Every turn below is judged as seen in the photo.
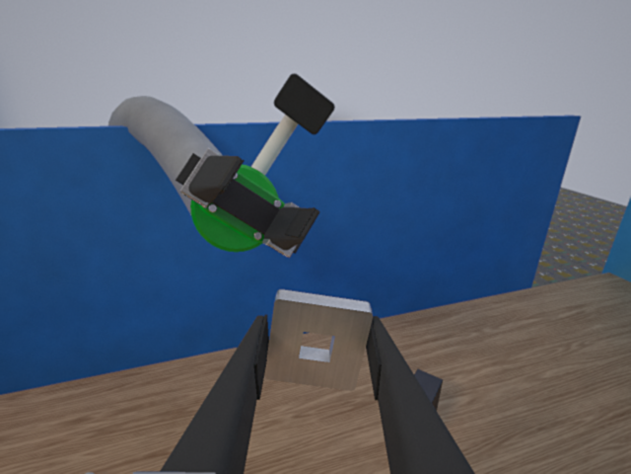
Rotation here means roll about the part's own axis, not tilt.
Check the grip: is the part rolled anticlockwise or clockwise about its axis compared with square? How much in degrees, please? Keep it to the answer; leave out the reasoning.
8.8° clockwise
